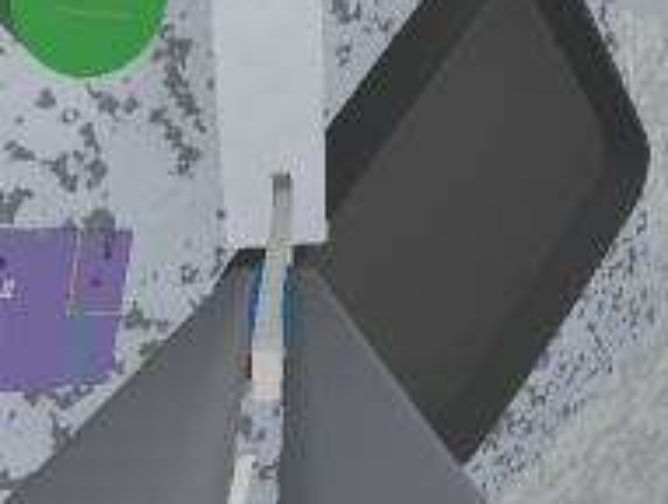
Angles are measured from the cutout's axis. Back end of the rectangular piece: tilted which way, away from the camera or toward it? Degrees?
Toward the camera, 8°

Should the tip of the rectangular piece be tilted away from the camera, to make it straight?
No

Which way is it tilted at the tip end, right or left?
right
